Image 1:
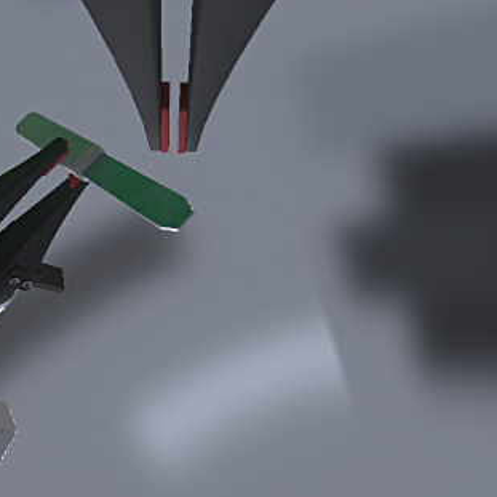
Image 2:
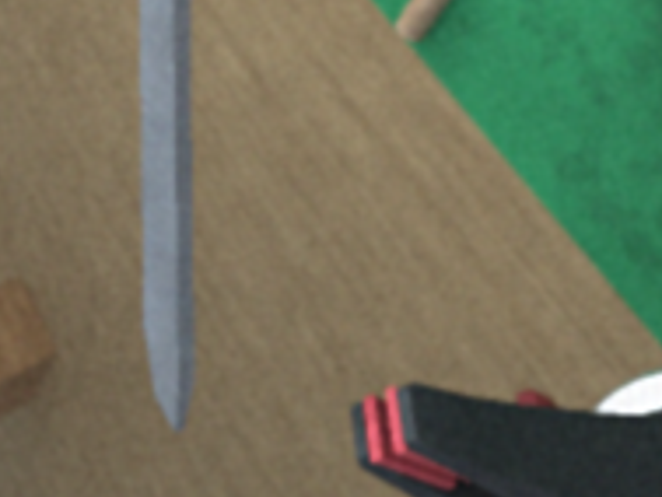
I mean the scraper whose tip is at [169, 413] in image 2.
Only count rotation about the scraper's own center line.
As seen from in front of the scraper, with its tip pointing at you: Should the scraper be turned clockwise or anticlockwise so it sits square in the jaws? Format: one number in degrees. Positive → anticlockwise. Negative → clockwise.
+18
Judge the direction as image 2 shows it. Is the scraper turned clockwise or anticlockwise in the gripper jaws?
Anticlockwise
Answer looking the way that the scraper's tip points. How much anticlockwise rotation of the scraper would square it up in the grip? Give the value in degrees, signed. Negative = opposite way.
-18
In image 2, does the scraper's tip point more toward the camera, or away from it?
Away
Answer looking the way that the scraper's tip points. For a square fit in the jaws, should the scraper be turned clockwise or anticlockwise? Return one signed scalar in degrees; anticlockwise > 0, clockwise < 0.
-18
